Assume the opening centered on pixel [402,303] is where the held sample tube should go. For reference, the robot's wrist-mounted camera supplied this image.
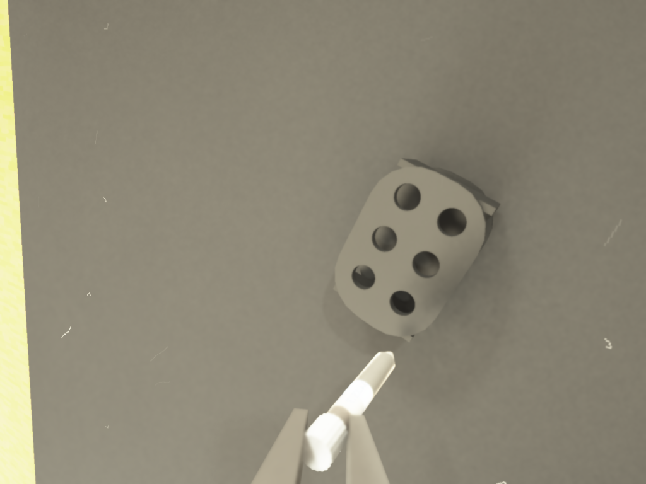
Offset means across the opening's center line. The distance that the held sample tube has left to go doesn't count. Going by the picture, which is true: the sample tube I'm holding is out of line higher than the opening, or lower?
lower
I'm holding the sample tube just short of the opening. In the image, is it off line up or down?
down
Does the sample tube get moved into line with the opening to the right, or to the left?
right
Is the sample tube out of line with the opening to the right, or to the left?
left
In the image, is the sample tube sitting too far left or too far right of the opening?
Left
